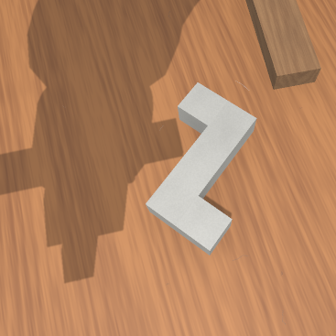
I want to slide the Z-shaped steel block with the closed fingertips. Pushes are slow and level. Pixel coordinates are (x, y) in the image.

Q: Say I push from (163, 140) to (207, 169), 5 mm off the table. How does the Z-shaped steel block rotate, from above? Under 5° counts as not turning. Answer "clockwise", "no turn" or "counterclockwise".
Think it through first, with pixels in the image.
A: In the image, it goes mostly right.
The center of mass is at (203, 164).
The push's line passes through the center of mass.
Pushing right, through the center of mass, slides it with almost no turn.
Answer: no turn
